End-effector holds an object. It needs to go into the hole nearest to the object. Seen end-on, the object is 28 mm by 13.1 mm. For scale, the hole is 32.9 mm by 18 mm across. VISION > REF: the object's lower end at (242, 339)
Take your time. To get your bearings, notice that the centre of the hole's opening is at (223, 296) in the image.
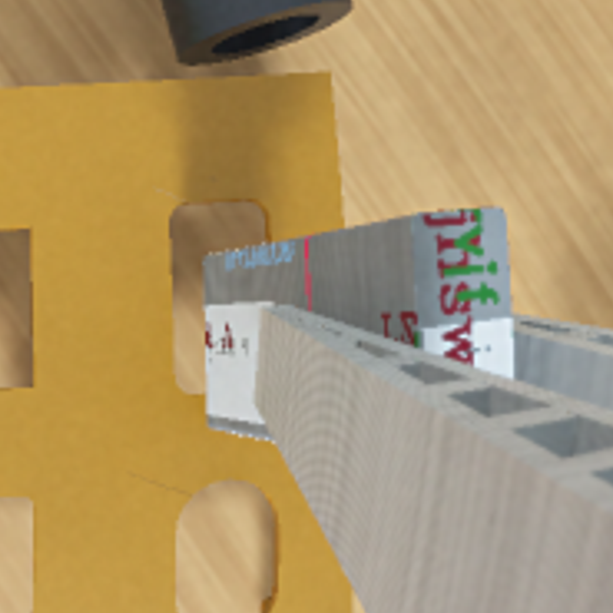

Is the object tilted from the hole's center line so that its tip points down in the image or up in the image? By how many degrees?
up, 1 degree

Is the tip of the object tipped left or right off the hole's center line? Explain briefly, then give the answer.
Tip at (242, 339)
50 mm back along its center line: (396, 338)
If it were straight, that would be at (337, 335)
The difference has a component of 61.3 px right
At about 7.62 px/mm, that's 61.3 / 7.62 = 8.0 mm
Its rear end leans asin(8.0 / 50) = 9° that way, so its tip points left
Final answer: left

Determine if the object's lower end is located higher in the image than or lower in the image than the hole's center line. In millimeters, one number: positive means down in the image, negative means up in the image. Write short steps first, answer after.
Tip at (242, 339), hole at (223, 296)
Gap along the axis ≈ 11.2 mm
Pushed straight in, it lands at (227, 339)
Its miss has a component of 43.7 px down in the image
Scale that way ≈ 5.88 px/mm
Offset = 43.7 / 5.88 = 7.4 mm
Final answer: 7.4

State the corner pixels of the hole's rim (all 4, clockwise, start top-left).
(167, 203), (268, 197), (277, 388), (175, 396)

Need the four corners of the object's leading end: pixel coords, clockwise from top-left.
(202, 254), (275, 250), (281, 422), (206, 429)

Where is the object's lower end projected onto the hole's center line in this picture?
(238, 293)
